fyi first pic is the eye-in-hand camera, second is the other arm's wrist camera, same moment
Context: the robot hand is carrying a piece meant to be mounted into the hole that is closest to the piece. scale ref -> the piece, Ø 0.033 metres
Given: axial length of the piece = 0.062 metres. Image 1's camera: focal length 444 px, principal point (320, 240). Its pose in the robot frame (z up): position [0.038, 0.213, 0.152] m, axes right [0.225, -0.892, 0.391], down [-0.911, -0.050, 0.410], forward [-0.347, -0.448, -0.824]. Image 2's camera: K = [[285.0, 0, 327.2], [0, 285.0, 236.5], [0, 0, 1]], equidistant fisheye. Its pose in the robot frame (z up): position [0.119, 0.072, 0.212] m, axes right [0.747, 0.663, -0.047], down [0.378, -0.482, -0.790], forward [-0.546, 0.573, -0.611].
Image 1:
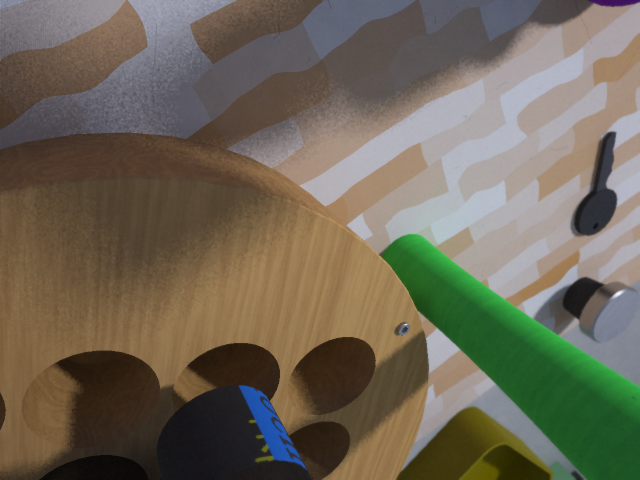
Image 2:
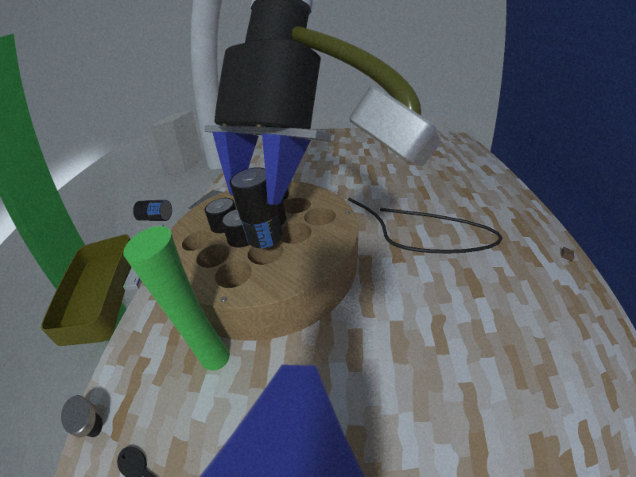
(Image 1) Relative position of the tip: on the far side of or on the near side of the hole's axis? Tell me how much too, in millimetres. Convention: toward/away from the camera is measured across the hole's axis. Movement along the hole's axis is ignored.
1.5 mm to the far side
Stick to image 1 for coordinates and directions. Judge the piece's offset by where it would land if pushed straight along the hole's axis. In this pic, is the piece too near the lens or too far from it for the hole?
Too far
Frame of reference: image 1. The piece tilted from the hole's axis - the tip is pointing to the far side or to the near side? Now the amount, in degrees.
0.8 deg to the far side
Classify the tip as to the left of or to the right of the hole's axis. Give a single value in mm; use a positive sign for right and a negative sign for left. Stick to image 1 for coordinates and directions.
-6.4
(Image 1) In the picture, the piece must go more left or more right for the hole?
More right
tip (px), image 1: (218, 433)
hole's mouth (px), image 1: (228, 387)
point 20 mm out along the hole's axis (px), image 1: (244, 438)
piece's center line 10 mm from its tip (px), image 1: (228, 460)
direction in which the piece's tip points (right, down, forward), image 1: [-0.46, -0.38, 0.81]
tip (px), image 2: (264, 235)
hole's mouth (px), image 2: (265, 252)
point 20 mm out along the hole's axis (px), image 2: (261, 234)
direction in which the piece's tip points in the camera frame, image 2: [0.06, 0.74, 0.67]
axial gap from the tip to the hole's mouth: 13.7 mm
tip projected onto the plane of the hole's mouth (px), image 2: (267, 247)
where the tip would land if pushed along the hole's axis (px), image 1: (209, 398)
